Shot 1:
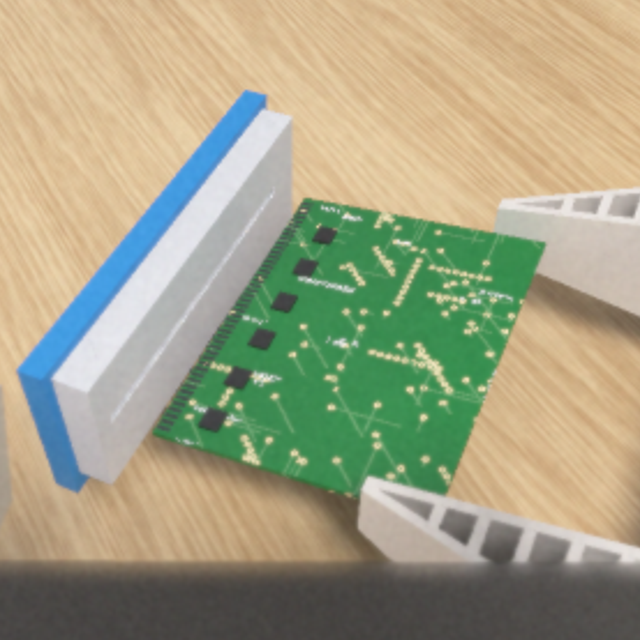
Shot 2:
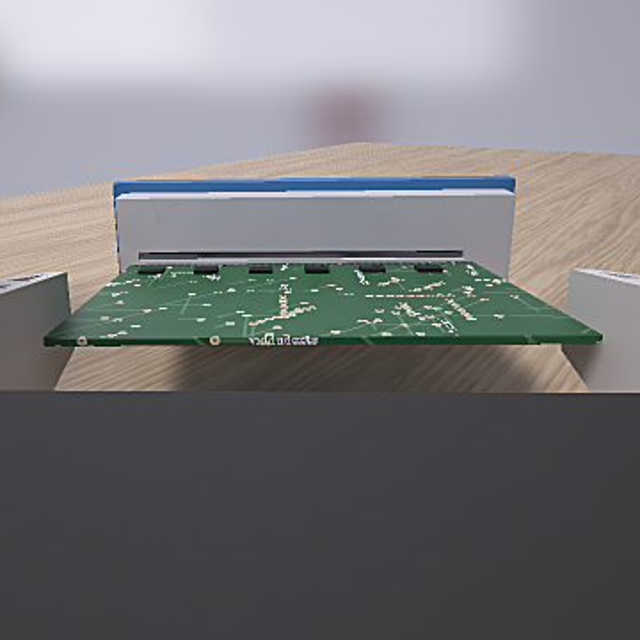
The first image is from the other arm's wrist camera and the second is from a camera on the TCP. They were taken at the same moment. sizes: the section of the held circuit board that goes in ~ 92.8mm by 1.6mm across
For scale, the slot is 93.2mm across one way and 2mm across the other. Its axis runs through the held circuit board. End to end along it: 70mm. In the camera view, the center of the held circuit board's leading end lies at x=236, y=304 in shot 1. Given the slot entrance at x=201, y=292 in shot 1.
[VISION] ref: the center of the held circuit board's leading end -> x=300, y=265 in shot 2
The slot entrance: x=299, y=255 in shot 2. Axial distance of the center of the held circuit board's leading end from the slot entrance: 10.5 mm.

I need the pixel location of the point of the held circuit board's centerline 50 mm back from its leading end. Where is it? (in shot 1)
x=417, y=348
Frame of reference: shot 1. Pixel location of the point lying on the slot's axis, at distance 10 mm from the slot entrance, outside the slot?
x=234, y=303
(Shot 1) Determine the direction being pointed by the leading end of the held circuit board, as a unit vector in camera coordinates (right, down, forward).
[-0.89, -0.25, 0.38]
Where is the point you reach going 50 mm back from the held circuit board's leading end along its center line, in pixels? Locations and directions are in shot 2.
x=311, y=311
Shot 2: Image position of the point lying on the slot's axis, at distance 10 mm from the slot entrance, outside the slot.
x=300, y=264
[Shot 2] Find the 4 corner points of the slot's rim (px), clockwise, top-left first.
x=146, y=253, x=456, y=251, x=456, y=257, x=146, y=259
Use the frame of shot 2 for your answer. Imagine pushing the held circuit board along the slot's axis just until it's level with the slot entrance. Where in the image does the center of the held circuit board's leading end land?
x=299, y=255
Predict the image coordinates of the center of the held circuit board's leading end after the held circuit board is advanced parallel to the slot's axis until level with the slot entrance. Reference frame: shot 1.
x=201, y=293
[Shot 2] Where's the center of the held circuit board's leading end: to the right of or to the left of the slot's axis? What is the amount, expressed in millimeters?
left, 0.1 mm
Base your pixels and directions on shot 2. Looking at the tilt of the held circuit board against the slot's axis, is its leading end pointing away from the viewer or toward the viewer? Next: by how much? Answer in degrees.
away, 5 degrees
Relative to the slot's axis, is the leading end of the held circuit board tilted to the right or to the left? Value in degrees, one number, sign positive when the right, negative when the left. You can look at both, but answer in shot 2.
-1
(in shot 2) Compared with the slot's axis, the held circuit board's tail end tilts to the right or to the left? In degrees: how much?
right, 1 degree
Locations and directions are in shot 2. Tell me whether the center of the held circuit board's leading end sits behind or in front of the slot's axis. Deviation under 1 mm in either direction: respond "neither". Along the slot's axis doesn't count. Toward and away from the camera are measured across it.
neither
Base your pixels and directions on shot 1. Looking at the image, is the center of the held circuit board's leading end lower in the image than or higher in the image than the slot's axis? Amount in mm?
lower, 0.2 mm
